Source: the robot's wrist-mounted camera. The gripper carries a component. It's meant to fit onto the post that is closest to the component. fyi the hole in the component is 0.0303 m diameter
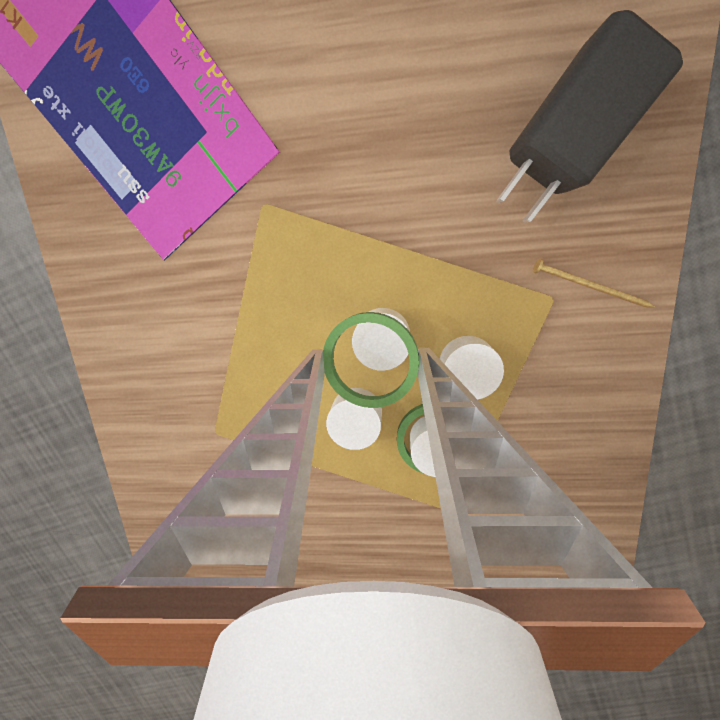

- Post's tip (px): (381, 342)
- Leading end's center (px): (371, 359)
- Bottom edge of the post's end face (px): (380, 370)
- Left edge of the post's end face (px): (352, 341)
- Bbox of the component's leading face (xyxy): [325, 312, 419, 404]
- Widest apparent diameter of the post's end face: 59 px
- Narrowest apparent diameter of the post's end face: 57 px
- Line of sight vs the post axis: 13.4°
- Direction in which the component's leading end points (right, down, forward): [0.20, -0.26, 0.94]
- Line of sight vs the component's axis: 17.7°

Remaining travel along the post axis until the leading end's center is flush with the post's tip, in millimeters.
Can't tell exactly from nearly end-on: about 6 to 22 mm. A side view would settle it.
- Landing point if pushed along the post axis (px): (373, 352)

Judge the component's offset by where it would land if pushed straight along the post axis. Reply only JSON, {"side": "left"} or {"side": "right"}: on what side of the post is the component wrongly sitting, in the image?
{"side": "left"}

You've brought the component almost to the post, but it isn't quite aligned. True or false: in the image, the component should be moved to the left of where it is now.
False

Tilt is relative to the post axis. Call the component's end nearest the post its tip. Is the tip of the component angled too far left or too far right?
Too far right

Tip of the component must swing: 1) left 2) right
1

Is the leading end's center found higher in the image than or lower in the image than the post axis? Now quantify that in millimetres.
4 mm lower
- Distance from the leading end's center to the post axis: 6 mm
